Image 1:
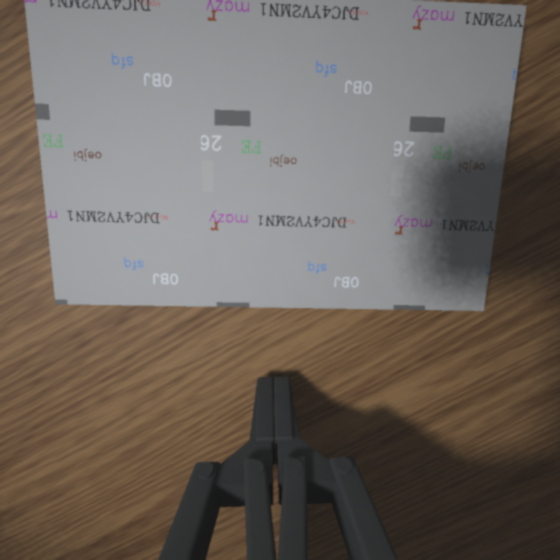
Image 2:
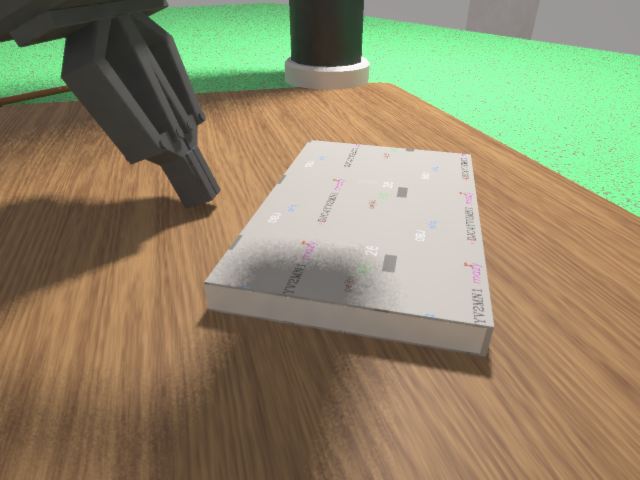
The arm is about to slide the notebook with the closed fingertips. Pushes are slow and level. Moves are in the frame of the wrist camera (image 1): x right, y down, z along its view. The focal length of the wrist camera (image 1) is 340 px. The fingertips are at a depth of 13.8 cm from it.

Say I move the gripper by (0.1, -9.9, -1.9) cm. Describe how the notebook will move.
It slides along with almost no turn.
